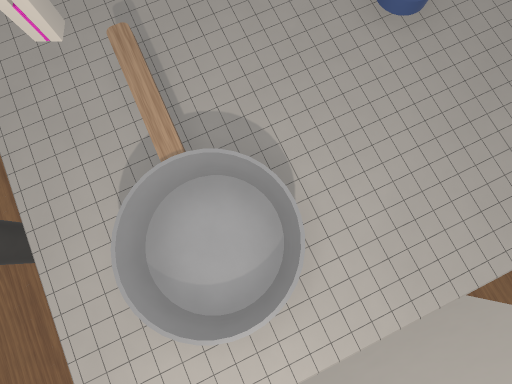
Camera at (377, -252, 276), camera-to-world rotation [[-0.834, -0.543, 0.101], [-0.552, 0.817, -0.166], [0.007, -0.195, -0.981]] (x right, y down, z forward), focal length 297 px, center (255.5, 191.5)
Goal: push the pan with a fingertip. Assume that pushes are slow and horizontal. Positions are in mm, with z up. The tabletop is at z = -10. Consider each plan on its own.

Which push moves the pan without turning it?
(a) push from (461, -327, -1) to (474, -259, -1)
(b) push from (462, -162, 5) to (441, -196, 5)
(b)

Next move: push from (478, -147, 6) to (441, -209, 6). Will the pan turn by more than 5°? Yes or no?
No

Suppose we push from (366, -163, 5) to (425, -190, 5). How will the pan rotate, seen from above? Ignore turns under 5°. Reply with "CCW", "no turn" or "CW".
CW

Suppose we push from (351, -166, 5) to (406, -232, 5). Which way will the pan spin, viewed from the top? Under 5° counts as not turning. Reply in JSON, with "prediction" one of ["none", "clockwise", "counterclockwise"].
{"prediction": "none"}

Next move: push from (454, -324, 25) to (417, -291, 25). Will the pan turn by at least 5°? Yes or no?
Yes

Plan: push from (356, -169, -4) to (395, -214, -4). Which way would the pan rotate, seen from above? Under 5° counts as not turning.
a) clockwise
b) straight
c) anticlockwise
b

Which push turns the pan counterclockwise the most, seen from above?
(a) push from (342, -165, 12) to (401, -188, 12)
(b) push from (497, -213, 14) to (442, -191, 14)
(b)

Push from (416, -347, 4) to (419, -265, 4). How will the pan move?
It slides along with almost no turn.
